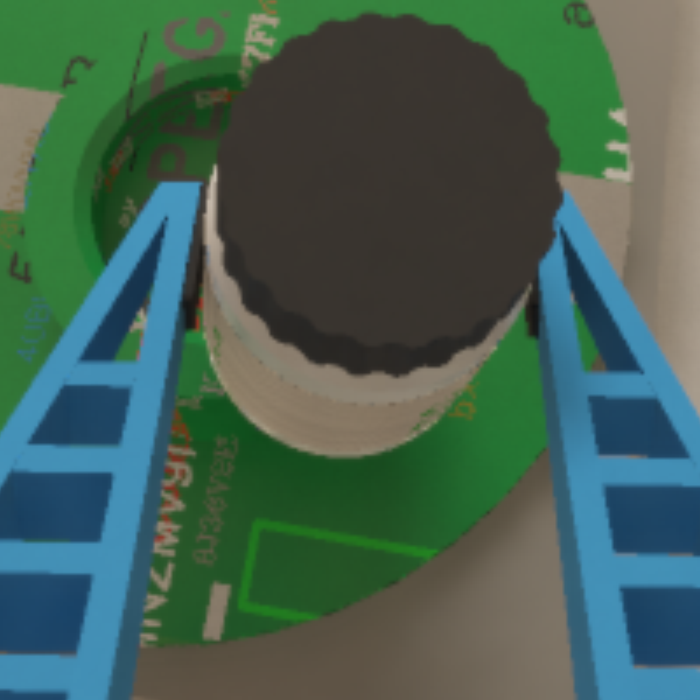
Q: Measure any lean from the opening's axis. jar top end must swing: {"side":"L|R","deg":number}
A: {"side":"L","deg":5}
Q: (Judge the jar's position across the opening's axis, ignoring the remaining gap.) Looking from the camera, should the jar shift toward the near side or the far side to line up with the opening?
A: Far side
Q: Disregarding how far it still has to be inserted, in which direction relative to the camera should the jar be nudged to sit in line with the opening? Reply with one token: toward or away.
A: away
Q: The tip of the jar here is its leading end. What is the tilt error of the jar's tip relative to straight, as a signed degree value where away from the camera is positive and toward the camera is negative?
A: +2°
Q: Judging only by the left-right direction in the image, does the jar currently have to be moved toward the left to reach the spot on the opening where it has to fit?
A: Yes
